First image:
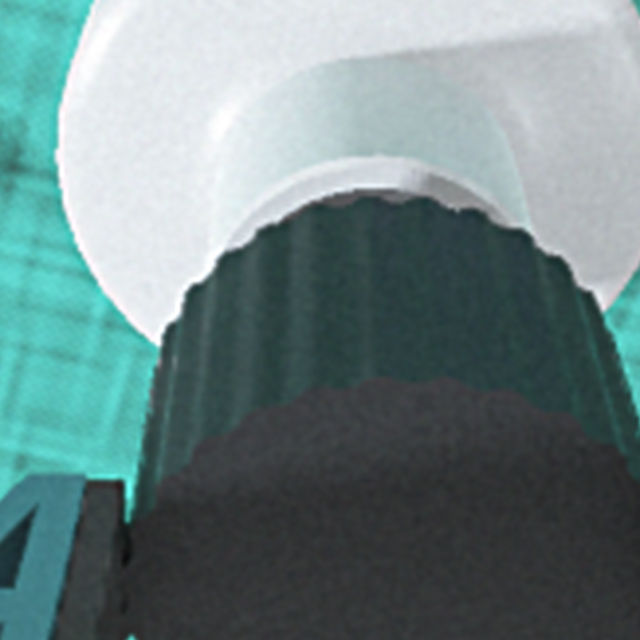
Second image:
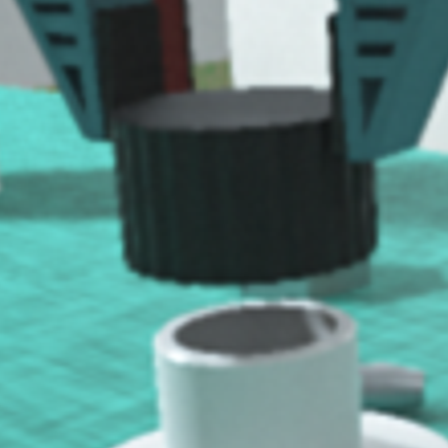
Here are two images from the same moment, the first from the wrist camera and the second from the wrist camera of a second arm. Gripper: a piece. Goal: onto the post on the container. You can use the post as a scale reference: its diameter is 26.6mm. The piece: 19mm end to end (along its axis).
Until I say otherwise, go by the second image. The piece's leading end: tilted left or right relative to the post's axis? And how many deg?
0°
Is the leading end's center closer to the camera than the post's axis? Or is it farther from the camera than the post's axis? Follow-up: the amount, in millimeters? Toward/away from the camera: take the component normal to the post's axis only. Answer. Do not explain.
0.3 mm closer
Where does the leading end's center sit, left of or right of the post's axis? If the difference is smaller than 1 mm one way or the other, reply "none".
none
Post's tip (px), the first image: (374, 310)
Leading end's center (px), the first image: (386, 397)
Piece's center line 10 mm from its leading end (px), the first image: (392, 496)
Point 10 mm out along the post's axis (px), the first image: (379, 392)
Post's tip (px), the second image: (255, 328)
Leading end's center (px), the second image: (252, 251)
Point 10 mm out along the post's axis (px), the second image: (250, 255)
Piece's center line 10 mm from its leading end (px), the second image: (247, 176)
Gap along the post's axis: 10.6 mm
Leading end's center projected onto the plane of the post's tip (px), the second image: (258, 329)
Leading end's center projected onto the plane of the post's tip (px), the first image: (380, 310)
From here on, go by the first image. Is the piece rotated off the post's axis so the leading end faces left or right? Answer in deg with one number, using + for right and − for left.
0
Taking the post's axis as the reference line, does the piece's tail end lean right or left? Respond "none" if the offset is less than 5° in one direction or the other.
none
